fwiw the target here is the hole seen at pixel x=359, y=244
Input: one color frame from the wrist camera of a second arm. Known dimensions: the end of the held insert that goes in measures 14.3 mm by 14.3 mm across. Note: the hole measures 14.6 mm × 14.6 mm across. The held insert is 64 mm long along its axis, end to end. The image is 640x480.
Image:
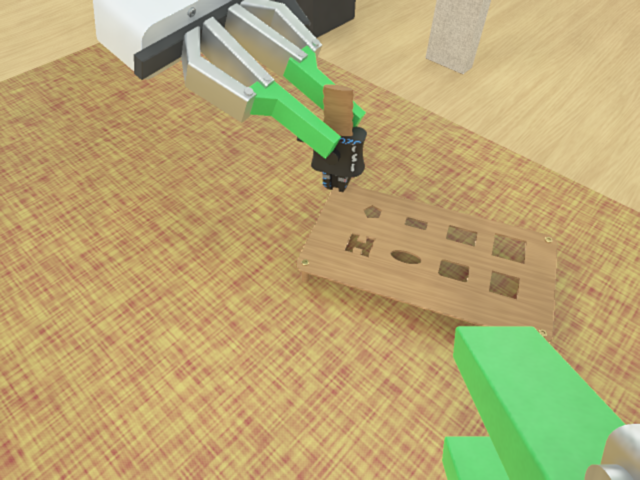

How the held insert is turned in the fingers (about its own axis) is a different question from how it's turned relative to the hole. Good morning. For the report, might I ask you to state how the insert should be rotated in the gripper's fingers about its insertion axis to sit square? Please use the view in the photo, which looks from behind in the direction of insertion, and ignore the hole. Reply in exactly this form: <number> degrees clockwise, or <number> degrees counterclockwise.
14 degrees clockwise
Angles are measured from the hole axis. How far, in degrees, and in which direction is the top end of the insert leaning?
2° to the left
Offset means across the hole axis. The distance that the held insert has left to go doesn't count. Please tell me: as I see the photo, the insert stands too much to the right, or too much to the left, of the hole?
Too much to the left
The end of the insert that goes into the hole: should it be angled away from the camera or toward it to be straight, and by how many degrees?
Away from the camera, 4°
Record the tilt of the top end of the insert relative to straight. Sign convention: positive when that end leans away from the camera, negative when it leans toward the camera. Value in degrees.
4°
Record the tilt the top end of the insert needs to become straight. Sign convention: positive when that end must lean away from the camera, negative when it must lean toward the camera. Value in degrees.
-4°
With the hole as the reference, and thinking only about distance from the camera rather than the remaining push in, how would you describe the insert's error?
Further from the camera than the target
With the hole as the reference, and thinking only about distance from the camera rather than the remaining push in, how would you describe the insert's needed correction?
Closer to the camera
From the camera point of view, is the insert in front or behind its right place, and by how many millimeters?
Behind, 28 mm
